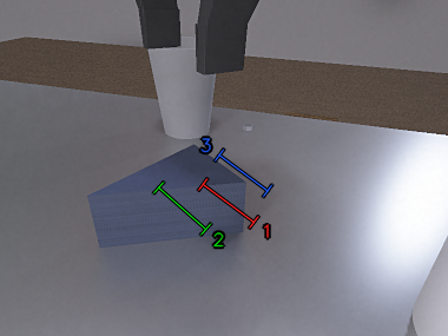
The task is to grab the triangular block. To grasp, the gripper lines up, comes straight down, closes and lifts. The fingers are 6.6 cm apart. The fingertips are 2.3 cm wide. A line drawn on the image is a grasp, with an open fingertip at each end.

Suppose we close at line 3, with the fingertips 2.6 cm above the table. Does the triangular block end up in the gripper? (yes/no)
no
